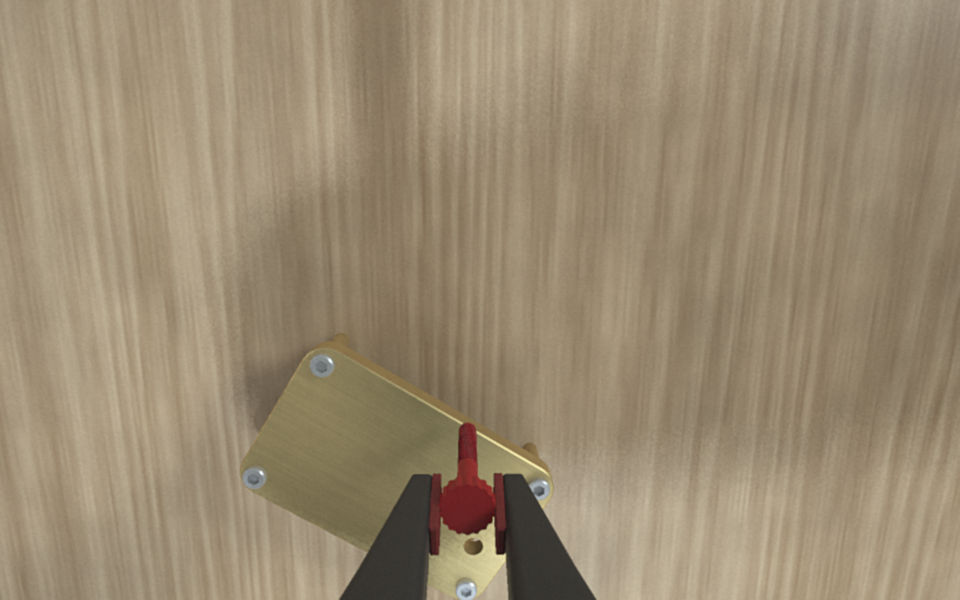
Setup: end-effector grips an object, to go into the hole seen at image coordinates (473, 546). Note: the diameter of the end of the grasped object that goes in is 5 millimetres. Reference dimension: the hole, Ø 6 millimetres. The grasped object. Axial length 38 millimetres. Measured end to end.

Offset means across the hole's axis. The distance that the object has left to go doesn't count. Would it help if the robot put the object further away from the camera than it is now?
Yes
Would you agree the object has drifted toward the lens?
Yes
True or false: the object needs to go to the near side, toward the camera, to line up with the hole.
False
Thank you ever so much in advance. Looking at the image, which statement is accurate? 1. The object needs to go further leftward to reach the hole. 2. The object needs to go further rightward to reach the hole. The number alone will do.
2
